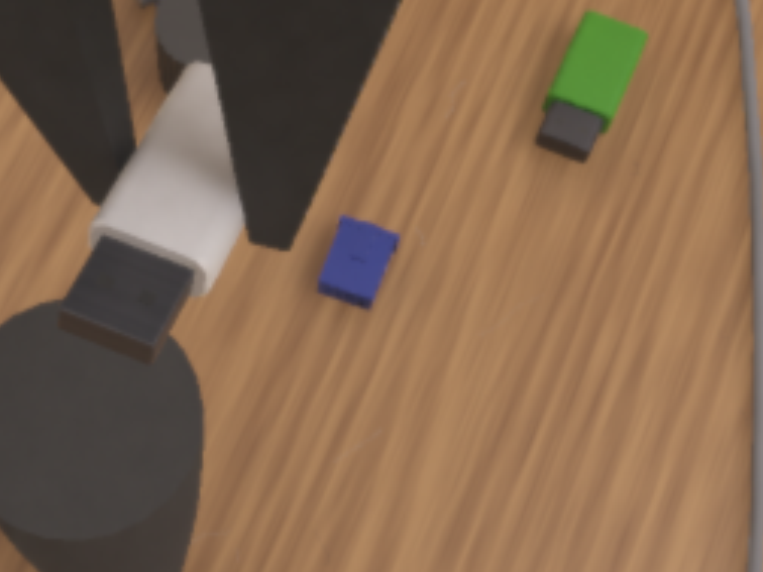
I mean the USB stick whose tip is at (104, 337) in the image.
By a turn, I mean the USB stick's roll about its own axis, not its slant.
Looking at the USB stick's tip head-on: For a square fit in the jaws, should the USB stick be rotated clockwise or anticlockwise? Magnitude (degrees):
12° anticlockwise
